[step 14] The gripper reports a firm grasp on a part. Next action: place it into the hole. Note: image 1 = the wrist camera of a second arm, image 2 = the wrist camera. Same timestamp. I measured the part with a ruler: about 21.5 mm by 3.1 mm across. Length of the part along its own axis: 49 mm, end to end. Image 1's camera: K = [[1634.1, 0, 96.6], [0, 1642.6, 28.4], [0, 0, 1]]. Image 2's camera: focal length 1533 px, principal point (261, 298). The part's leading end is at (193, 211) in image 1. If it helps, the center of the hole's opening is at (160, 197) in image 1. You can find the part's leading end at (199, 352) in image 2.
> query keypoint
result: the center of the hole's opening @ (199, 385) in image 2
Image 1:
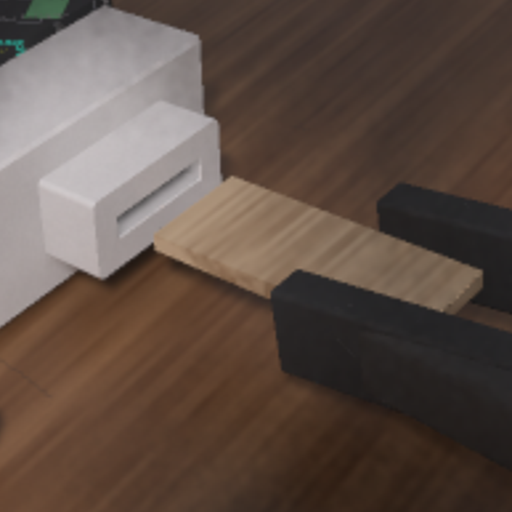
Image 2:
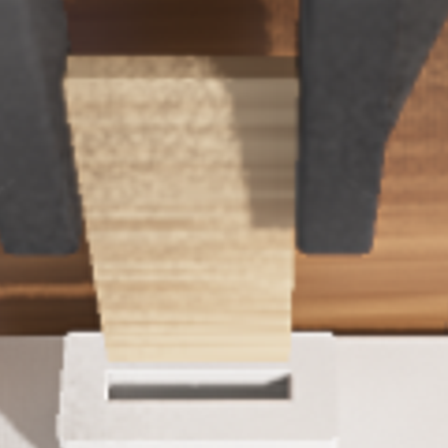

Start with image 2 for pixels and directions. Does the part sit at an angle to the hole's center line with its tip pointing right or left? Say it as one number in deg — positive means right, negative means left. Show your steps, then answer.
Tip at (199, 352)
30 mm back along its center line: (189, 196)
If it were straight, that would be at (189, 196)
The difference has a component of 0.0 px left
At about 9.77 px/mm, that's 0.0 / 9.77 = 0.0 mm
Its back end leans asin(0.0 / 30) = 0° that way
So: 0
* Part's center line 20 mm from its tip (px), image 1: (289, 250)
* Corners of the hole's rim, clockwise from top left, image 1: (118, 217), (199, 159), (200, 178), (119, 237)
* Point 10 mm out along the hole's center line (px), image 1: (206, 215)
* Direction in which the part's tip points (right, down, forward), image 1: [-0.75, -0.25, 0.61]
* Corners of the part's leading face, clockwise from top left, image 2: (109, 341), (289, 341), (289, 363), (107, 363)
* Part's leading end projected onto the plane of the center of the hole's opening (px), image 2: (201, 385)
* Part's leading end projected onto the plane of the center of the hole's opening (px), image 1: (159, 198)
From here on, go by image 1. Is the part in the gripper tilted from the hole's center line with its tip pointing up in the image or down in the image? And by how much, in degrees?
0°
